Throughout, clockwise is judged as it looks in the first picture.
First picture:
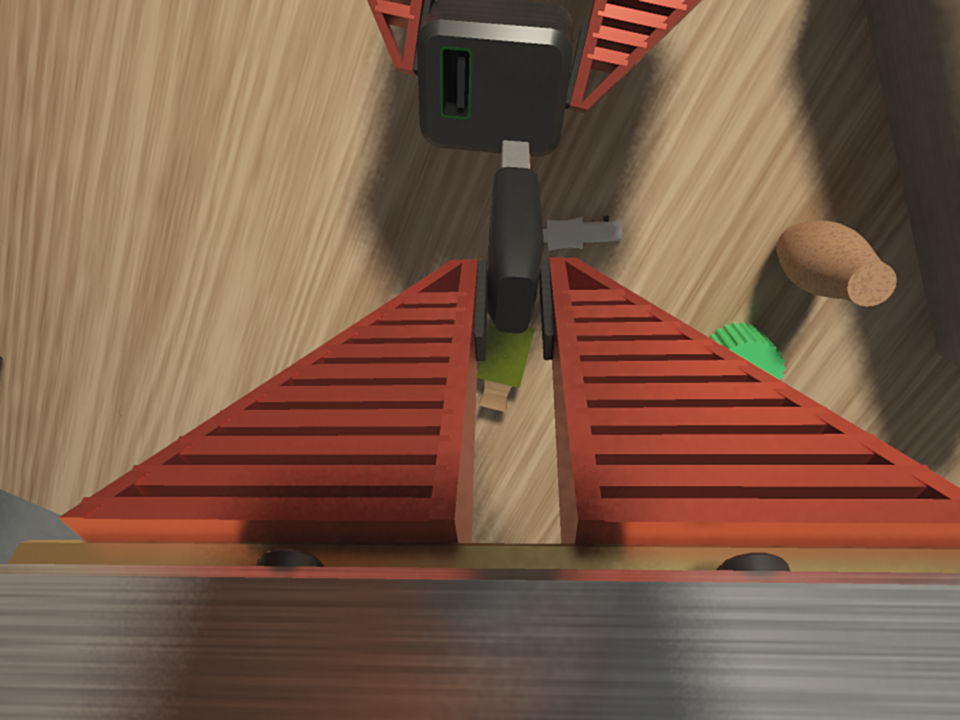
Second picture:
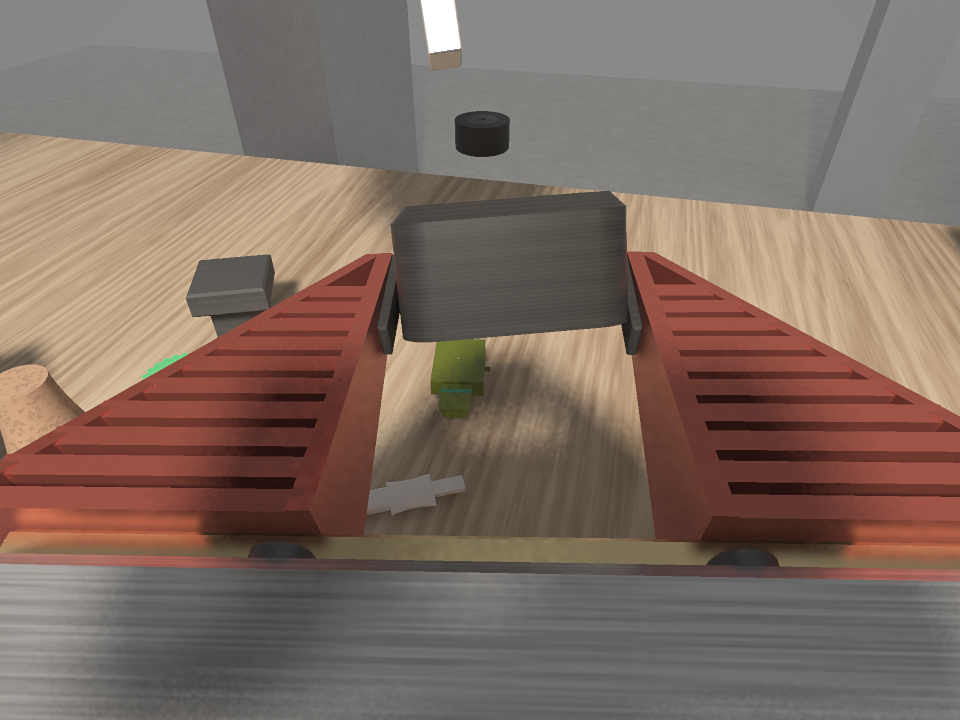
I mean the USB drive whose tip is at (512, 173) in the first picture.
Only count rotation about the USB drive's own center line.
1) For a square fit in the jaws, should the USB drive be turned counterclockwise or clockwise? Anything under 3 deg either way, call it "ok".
counterclockwise
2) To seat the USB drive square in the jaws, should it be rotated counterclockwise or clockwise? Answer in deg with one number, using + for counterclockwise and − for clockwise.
6
